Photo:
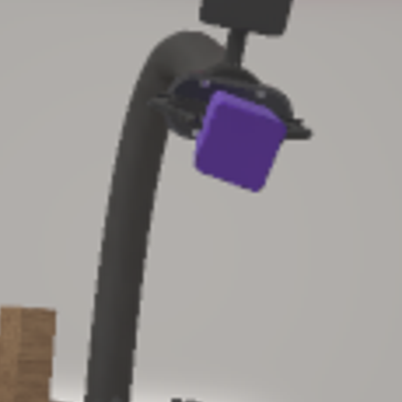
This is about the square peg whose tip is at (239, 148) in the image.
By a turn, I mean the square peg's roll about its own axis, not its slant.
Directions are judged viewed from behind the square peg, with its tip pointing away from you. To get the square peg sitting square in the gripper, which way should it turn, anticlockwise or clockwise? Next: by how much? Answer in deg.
clockwise, 9°
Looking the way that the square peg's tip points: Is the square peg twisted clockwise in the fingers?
no
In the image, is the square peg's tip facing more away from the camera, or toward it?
toward
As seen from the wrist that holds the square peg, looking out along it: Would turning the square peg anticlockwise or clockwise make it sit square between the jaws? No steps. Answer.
clockwise
